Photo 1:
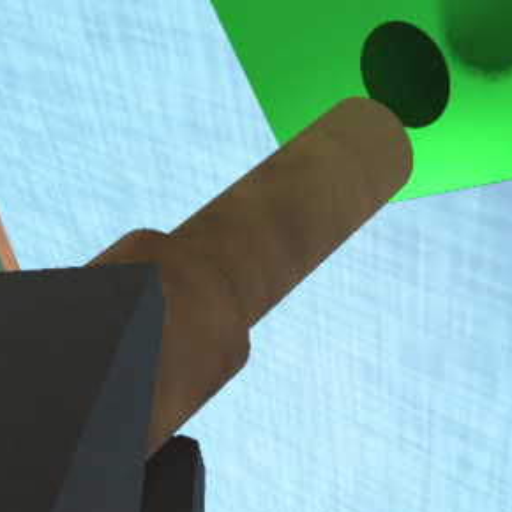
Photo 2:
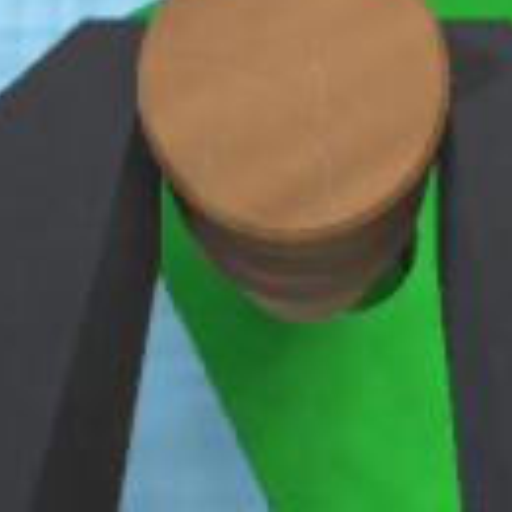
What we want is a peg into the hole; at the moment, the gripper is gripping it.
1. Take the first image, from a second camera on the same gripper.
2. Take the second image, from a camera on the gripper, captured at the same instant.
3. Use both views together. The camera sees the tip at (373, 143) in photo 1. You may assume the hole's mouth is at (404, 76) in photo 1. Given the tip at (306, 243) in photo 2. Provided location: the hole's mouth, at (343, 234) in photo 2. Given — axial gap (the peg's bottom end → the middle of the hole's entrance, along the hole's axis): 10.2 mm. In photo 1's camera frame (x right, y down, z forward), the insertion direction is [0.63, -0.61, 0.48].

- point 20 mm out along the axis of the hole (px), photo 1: (303, 150)
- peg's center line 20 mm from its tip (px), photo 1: (271, 229)
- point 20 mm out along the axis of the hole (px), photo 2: (345, 184)
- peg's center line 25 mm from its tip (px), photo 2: (302, 192)
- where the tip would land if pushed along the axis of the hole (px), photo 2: (307, 266)
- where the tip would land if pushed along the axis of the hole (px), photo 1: (421, 106)

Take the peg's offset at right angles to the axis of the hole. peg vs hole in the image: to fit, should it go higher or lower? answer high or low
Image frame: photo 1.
high

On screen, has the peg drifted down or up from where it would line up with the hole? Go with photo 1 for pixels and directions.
Down

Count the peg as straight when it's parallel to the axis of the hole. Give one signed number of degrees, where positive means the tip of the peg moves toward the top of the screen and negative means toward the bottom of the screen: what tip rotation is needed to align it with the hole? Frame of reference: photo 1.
-2

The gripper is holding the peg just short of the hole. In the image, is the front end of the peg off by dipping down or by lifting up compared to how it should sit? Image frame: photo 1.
up
